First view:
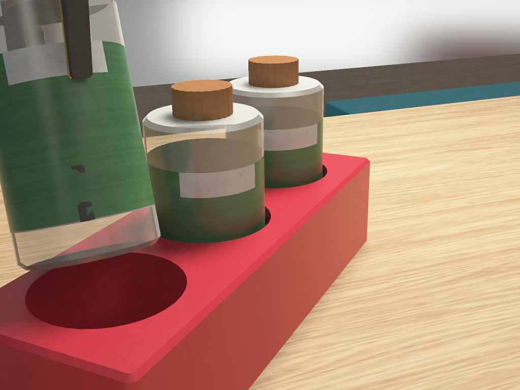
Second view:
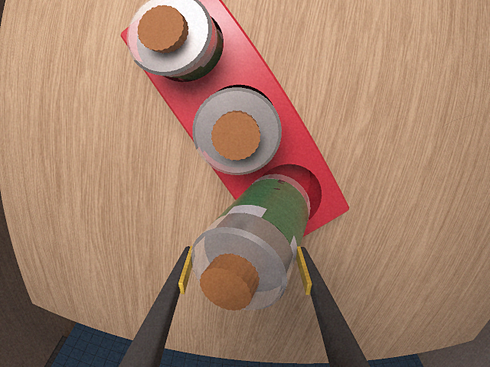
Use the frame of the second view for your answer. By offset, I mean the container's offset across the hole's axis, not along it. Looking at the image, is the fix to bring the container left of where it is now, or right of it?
The fix is to bring it right.
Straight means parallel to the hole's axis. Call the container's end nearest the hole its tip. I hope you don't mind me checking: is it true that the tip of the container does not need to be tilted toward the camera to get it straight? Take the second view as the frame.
No
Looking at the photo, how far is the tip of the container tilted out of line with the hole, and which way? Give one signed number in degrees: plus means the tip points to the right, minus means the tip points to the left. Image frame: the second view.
18°
